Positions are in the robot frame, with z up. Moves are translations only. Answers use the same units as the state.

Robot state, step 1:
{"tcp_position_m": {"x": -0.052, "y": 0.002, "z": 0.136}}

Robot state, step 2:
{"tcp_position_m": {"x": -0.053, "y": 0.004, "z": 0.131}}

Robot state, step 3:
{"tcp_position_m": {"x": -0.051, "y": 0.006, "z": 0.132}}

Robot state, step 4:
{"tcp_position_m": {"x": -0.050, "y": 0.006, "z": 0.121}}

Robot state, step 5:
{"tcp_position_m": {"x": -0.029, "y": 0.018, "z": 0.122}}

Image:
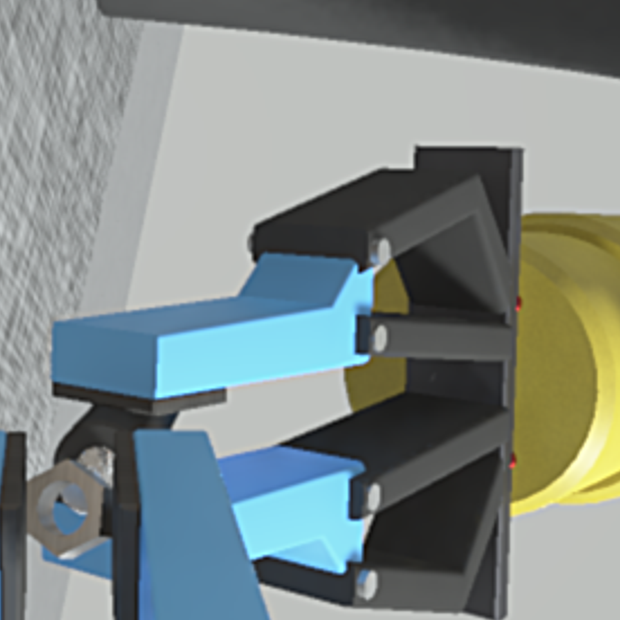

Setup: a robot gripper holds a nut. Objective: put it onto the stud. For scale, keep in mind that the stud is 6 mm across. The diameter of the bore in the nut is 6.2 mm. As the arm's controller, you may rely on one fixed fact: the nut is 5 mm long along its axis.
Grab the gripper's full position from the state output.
{"x": -0.029, "y": 0.018, "z": 0.122}

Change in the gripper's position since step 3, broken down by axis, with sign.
{"x": 0.022, "y": 0.012, "z": -0.010}
